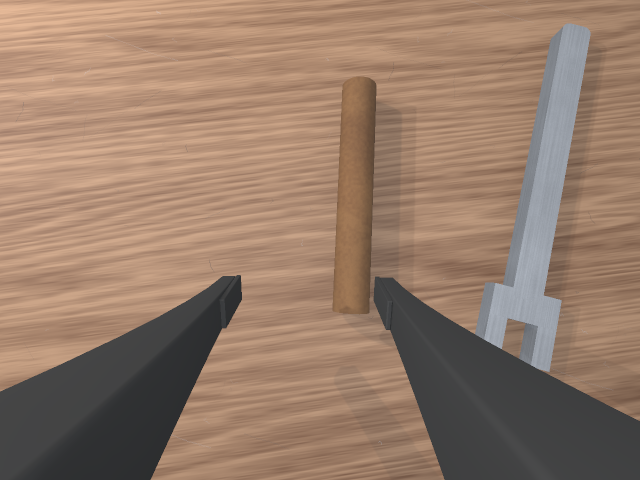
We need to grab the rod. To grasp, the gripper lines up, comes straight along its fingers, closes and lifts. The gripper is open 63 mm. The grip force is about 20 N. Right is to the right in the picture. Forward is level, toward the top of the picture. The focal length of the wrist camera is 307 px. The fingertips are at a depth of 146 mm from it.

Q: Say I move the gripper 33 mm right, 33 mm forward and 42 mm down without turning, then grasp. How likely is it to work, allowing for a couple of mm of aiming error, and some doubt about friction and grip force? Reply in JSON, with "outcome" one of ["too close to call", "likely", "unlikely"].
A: {"outcome": "likely"}

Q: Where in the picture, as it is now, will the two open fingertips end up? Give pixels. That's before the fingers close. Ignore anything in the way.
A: [312, 230] and [413, 231]
